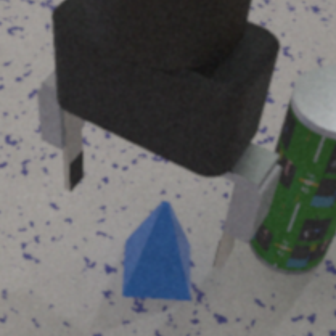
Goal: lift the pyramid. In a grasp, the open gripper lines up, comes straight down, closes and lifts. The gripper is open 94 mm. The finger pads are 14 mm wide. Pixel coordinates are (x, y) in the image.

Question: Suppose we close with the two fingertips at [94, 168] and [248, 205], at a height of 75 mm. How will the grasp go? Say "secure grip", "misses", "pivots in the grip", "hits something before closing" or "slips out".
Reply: misses
